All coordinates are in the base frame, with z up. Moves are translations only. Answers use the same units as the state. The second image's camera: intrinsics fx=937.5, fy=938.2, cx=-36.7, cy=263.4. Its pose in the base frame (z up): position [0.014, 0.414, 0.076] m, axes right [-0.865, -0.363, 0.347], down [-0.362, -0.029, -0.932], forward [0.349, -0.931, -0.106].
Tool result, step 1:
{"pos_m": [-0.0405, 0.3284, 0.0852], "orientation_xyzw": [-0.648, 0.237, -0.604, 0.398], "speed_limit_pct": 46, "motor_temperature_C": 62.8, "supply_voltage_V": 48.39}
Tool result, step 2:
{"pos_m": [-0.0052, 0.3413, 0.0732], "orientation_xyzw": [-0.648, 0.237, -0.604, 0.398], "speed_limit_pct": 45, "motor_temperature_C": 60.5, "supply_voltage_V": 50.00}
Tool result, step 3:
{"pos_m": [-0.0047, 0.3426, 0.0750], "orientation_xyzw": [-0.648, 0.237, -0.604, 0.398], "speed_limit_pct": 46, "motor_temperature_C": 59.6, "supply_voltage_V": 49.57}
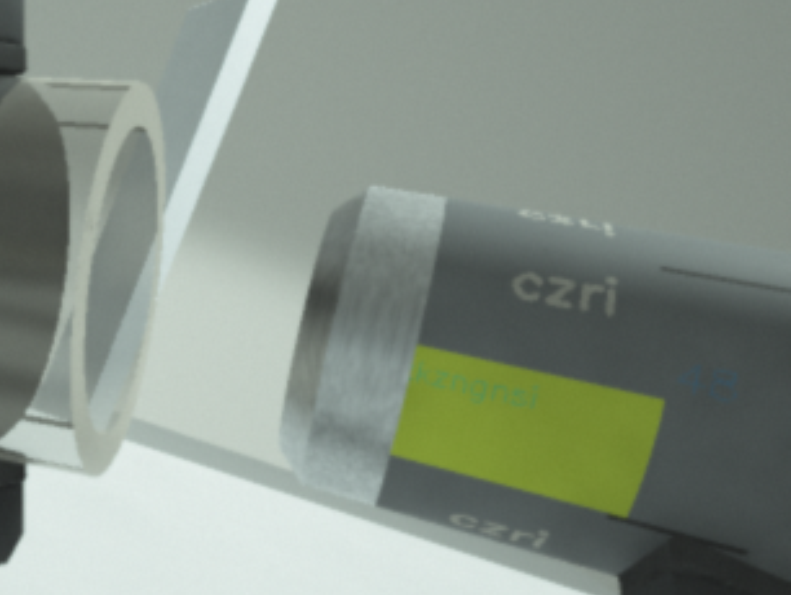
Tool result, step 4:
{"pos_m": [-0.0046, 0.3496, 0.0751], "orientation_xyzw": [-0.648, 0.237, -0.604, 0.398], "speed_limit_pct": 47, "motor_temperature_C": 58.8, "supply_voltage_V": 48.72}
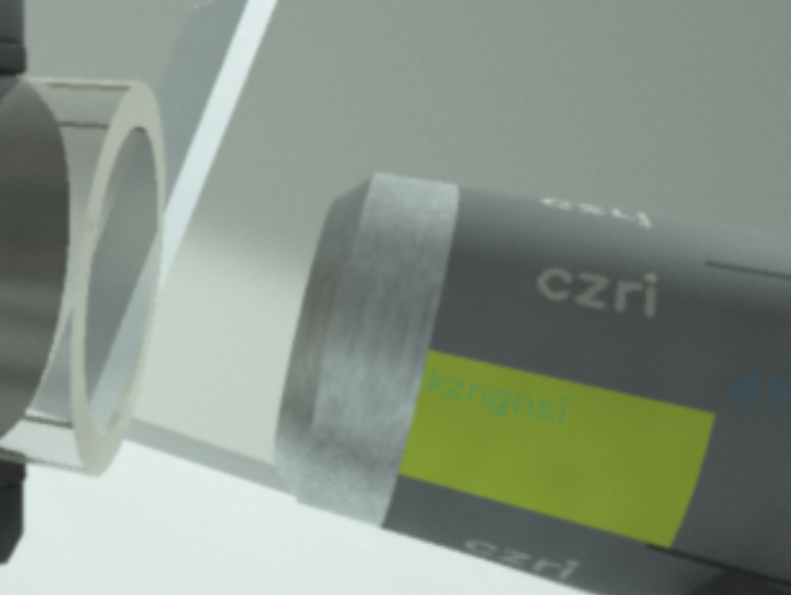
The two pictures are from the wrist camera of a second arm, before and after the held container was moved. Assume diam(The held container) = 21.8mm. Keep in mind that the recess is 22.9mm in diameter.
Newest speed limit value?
47%
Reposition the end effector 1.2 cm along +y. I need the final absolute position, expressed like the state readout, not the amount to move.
[-0.0046, 0.3616, 0.0751]
